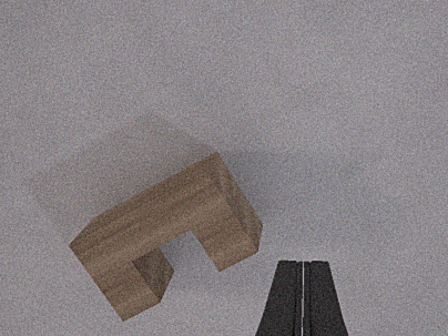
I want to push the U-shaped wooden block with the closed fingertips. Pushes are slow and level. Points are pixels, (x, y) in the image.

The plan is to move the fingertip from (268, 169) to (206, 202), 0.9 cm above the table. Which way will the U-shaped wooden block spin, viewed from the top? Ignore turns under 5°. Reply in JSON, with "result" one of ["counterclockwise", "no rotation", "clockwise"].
{"result": "no rotation"}

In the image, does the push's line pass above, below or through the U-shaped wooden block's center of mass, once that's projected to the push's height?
Through it

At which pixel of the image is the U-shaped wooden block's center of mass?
(167, 229)

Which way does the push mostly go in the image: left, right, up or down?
left
